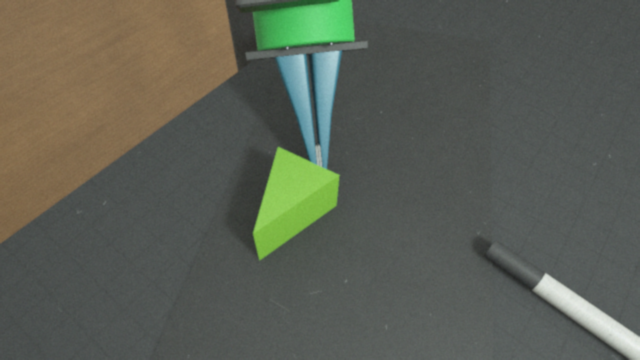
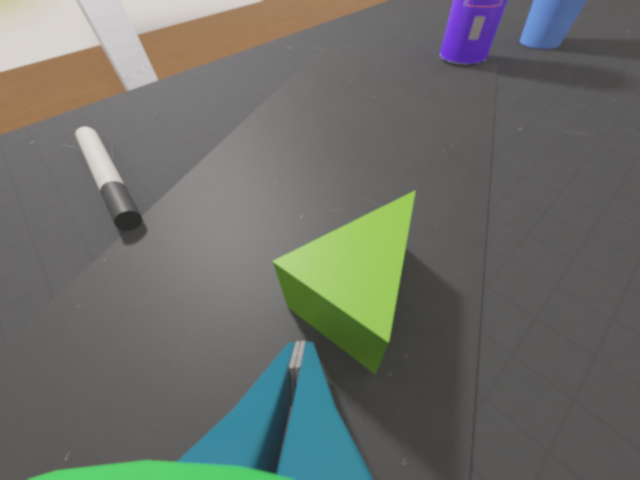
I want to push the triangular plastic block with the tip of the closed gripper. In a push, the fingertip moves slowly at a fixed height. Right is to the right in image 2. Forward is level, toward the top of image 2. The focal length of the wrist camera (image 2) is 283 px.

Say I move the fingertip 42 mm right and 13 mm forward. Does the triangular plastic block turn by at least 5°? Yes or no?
Yes

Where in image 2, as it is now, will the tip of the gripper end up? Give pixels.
(392, 326)
